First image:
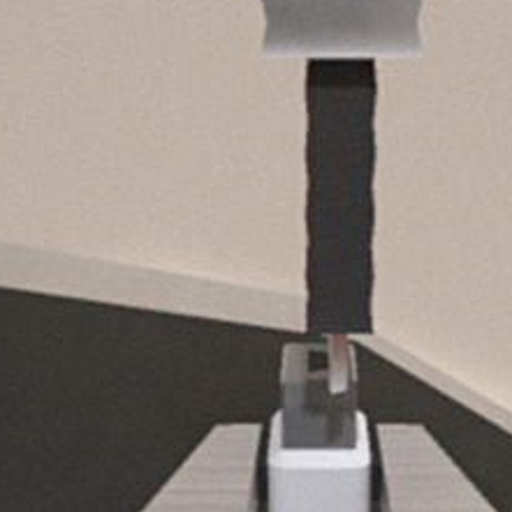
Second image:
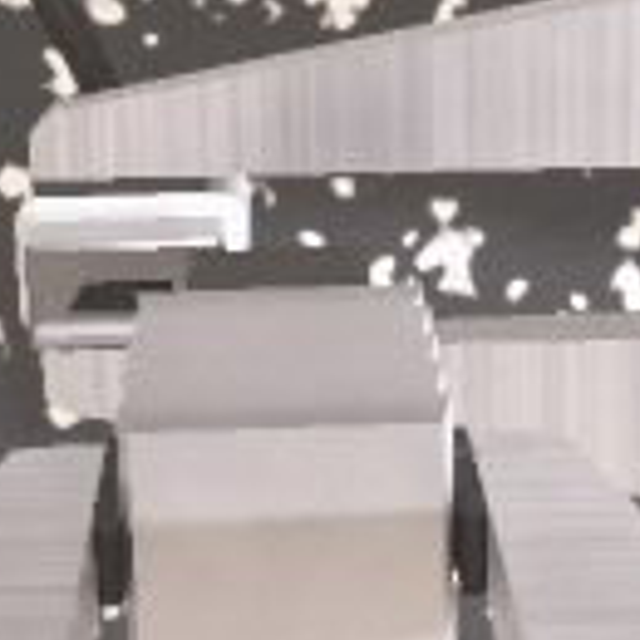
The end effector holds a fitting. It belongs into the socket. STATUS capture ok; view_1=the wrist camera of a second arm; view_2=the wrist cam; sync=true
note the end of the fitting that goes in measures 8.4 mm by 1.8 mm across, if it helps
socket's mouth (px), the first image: (318, 360)
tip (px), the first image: (338, 383)
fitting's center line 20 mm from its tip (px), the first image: (339, 191)
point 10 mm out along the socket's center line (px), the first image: (318, 274)
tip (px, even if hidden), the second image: (279, 269)
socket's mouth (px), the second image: (126, 296)
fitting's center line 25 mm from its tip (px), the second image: (282, 362)
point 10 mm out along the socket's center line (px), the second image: (119, 331)
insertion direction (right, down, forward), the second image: [0.00, -0.29, 0.96]
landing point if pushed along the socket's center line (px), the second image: (279, 265)
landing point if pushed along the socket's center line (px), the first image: (337, 392)

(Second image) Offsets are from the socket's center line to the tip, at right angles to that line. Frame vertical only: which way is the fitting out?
Toward the top

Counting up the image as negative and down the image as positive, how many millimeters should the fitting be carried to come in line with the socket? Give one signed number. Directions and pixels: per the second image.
+2.4 mm

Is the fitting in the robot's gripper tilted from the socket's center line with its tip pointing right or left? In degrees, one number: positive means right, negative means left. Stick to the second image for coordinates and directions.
0.0

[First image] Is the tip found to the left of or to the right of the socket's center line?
right
